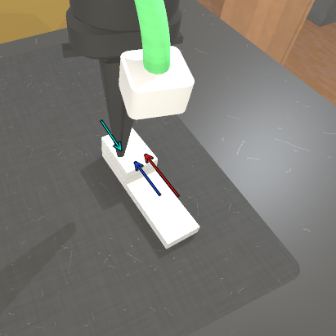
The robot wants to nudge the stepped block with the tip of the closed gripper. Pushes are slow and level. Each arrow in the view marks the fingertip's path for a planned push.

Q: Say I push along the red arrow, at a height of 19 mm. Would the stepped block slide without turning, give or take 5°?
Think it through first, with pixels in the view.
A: The push goes from [178, 195] to [145, 154].
In the view, it goes mostly up.
The center of mass is at [138, 172].
The push's line passes right of the center of mass.
Pushing up, right of the center of mass, turns it counterclockwise.
Answer: No
